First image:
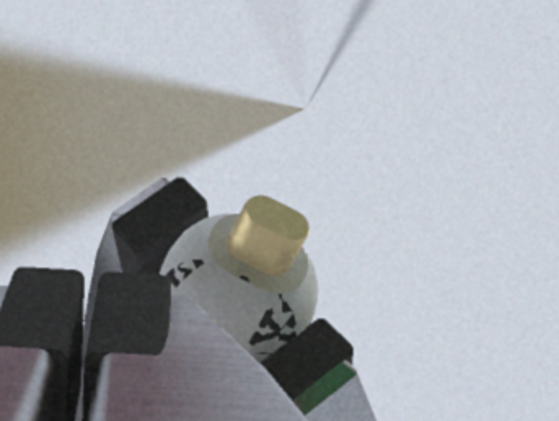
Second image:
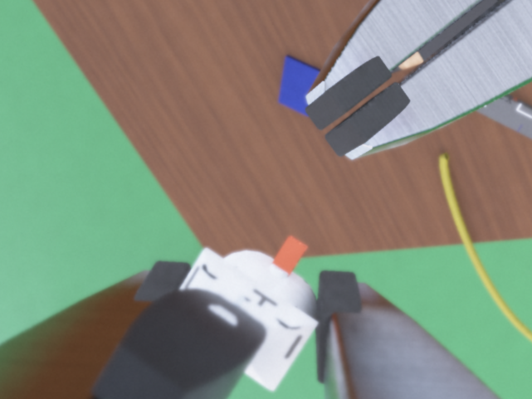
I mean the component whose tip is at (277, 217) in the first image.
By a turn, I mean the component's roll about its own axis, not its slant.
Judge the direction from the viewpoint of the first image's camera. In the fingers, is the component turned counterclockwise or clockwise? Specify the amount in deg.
Counterclockwise, 29°

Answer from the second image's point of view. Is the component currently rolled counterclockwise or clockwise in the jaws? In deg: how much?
Clockwise, 29°

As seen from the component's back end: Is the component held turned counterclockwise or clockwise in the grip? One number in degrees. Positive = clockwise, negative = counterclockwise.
29
